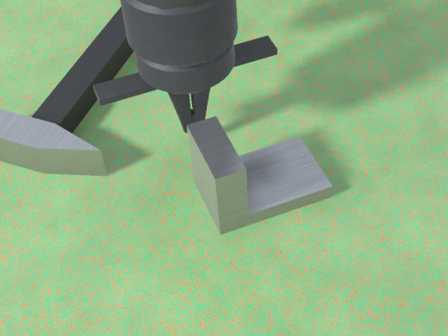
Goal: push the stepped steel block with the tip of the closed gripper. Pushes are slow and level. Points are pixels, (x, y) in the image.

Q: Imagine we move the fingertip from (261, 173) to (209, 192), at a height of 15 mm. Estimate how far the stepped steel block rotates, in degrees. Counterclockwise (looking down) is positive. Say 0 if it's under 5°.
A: 0
